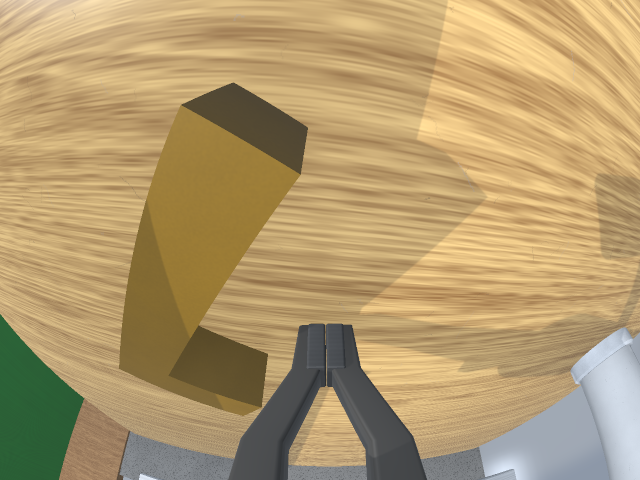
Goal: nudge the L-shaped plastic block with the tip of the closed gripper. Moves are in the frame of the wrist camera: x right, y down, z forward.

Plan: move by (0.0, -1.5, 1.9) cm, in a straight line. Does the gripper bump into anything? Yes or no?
Yes

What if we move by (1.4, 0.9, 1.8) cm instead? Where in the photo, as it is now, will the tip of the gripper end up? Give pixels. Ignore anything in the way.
(352, 340)

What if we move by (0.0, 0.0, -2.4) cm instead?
(327, 358)

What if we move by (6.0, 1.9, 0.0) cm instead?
(450, 365)
